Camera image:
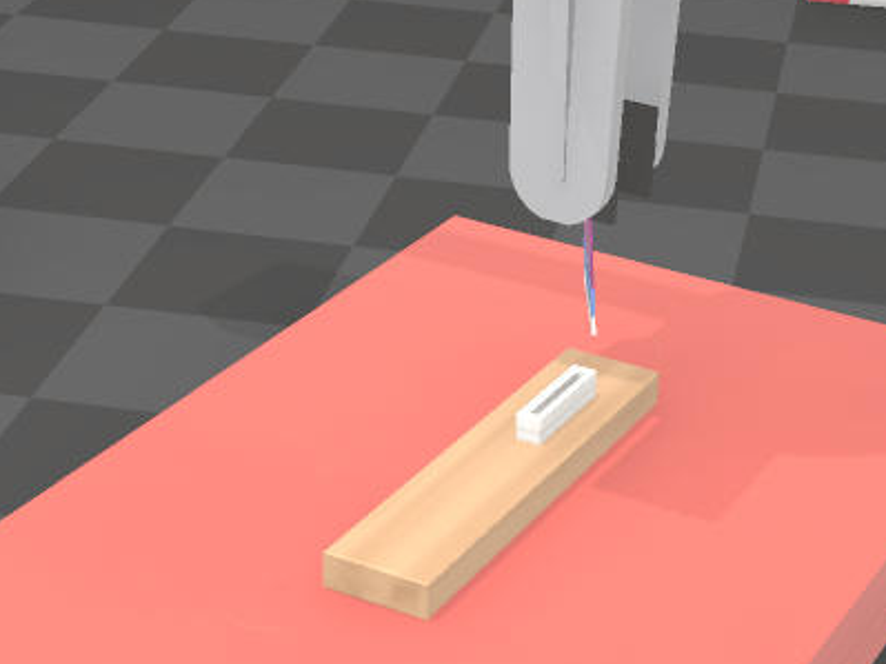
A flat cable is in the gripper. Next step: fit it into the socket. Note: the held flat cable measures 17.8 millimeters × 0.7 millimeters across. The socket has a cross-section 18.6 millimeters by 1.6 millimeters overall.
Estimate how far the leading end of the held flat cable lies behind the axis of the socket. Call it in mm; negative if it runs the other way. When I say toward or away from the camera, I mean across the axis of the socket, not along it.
30.1
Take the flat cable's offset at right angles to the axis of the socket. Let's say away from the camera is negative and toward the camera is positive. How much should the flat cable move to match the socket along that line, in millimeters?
+30.1 mm
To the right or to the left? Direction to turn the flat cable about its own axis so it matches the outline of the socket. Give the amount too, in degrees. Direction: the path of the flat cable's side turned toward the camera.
Left, 31°
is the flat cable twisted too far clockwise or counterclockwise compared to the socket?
counterclockwise
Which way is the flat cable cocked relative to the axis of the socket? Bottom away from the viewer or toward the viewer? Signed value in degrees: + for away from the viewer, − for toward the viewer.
8
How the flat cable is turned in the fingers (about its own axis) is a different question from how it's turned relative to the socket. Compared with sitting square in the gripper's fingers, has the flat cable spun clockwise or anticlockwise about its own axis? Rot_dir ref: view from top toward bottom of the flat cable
Anticlockwise
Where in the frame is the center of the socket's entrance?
(557, 391)
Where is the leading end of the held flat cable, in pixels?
(590, 308)
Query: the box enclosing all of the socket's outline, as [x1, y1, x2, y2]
[528, 369, 585, 414]
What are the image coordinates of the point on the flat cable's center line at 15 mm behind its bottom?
(588, 239)
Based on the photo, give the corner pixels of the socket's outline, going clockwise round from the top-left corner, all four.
(528, 411), (577, 369), (585, 372), (536, 414)
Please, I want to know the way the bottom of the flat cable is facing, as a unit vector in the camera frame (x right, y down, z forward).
[0.02, 0.77, 0.63]
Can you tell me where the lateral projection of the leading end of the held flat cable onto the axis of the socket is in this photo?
(558, 380)
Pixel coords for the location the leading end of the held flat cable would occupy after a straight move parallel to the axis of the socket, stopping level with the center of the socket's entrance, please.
(589, 318)
